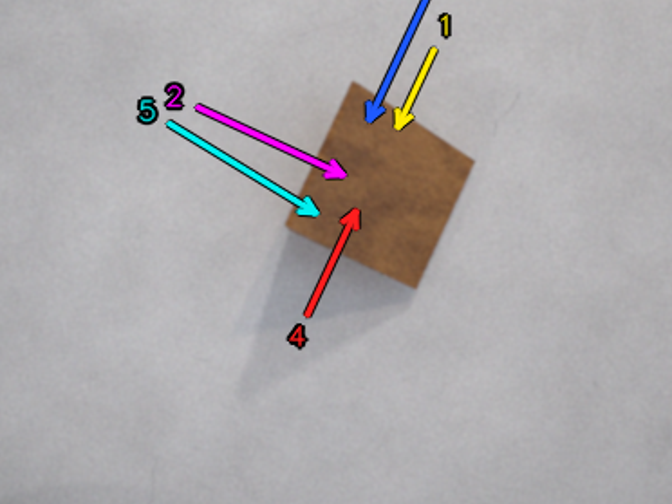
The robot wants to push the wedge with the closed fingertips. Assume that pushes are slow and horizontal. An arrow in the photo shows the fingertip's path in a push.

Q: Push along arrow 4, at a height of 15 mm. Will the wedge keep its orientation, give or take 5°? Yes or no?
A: Yes
